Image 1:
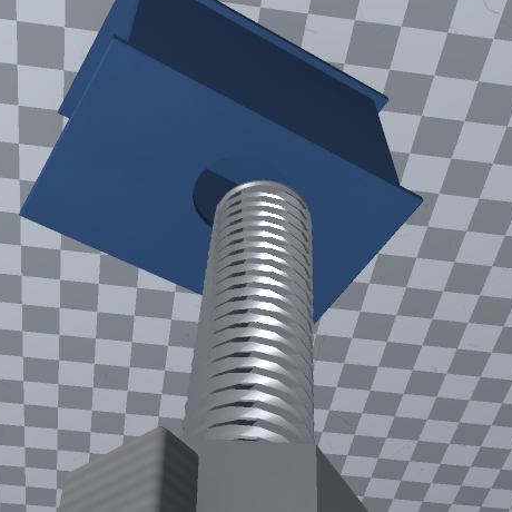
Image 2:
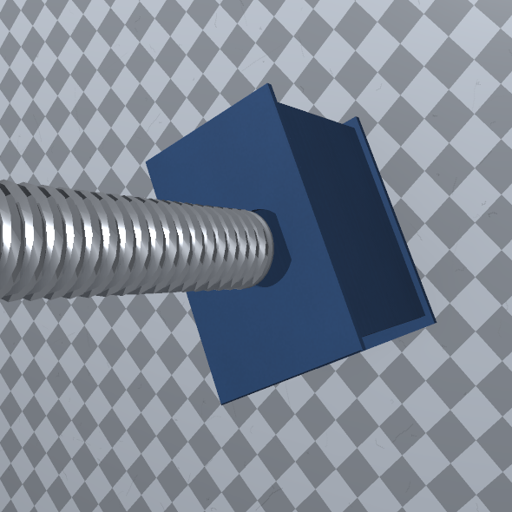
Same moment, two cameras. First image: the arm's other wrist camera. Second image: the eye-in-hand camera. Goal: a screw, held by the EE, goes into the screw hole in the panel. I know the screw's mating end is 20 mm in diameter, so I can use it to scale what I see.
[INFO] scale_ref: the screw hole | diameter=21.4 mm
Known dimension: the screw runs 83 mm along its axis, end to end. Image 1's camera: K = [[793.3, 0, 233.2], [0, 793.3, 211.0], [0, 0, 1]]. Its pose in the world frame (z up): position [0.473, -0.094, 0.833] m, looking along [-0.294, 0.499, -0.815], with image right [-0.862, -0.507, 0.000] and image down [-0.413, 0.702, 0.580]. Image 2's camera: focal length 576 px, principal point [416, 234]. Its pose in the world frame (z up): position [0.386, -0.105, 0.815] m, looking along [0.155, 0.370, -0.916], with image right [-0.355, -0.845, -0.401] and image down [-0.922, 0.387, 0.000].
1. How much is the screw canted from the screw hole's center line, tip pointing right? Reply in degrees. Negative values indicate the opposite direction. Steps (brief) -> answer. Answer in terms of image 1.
Tip at [263, 218]
50 mm back along its center line: [250, 407]
If it were straight, that would be at [273, 409]
The difference has a component of 22.9 px left
At about 6.54 px/mm, that's 22.9 / 6.54 = 3.5 mm
Its back end leans asin(3.5 / 50) = 4° that way, so its tip points right
Answer: 4
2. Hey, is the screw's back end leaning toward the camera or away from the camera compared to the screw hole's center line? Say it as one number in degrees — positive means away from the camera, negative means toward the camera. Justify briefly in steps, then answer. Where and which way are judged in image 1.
If it were straight, the screw would be seen about 36° from end-on
It's seen about 35° from end-on
Its back end leans 36 - 35 = 1° toward the camera, so its tip points away from the camera
Answer: -1
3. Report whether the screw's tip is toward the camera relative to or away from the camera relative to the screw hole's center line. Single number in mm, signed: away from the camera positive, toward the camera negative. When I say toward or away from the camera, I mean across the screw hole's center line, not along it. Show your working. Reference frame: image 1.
Image 1: tip at [263, 218], screw hole at [241, 196]
Image 2: tip at [244, 249], screw hole at [260, 248]
Let g be the gap along the axis, d the offset away from image 1's camera, and s the offset to the right in image 1
s ≈ 4.5 mm
In image 1 it looks 4.4 mm out along the axis: 0.56 g + 0.83 d - 0.02 s = 4.4
In image 2 it looks 0.1 mm across the axis (down is positive): 0.8 d + 0.6 s = 0.1
Solving: g = 12.8 mm, d = -3.2 mm
Answer: -3.2
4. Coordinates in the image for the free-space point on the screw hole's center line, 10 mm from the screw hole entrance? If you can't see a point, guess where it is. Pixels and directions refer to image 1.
[241, 223]
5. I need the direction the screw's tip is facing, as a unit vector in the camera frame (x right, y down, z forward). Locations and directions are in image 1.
[0.07, -0.57, 0.82]
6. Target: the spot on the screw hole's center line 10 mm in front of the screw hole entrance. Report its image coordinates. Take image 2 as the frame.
[234, 249]
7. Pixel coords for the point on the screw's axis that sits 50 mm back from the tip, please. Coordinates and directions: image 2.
[33, 241]
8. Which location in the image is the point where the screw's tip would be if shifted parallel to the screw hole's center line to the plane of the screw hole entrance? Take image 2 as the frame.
[276, 248]
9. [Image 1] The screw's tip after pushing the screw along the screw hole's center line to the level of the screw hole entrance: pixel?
[261, 184]
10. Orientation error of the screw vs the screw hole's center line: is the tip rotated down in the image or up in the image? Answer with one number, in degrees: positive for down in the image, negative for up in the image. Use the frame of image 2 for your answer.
3
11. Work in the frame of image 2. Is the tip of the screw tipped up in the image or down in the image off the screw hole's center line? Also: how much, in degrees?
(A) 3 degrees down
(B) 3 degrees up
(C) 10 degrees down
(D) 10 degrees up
A
